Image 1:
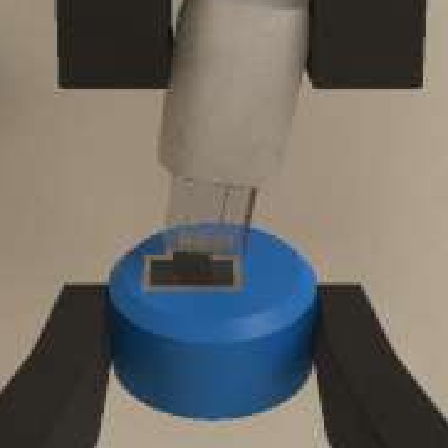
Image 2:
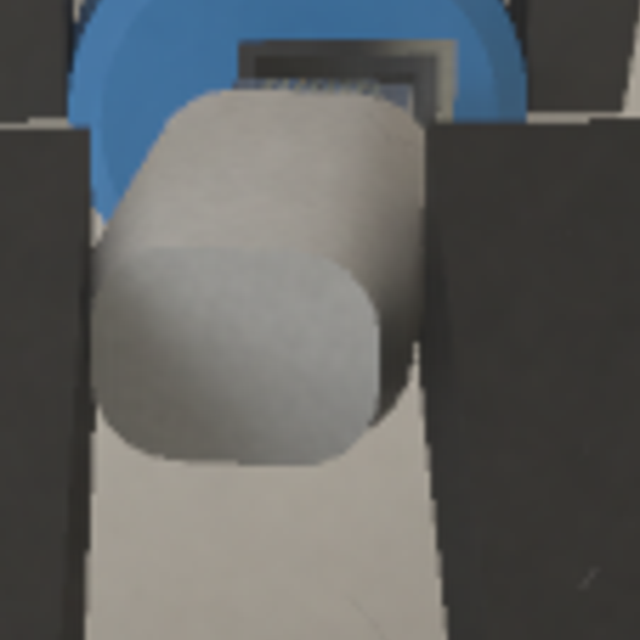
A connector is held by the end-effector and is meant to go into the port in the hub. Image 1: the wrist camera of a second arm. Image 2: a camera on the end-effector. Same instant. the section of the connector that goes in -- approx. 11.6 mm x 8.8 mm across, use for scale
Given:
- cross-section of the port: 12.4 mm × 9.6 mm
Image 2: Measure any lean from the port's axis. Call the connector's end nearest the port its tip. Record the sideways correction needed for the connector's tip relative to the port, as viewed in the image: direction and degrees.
Left, 8°
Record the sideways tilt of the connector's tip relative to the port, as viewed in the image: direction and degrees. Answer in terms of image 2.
Right, 8°
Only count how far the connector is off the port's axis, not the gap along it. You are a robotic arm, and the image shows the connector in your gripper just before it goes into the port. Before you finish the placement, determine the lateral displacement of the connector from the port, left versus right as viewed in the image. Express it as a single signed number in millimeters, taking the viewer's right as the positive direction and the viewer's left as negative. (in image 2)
-1.6 mm
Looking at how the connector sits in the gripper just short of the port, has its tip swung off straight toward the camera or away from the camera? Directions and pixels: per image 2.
Its tip has swung 8° away from the camera.
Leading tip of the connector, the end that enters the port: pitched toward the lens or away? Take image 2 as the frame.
Away
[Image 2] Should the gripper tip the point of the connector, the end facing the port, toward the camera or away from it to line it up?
Toward the camera
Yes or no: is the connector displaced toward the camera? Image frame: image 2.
Yes
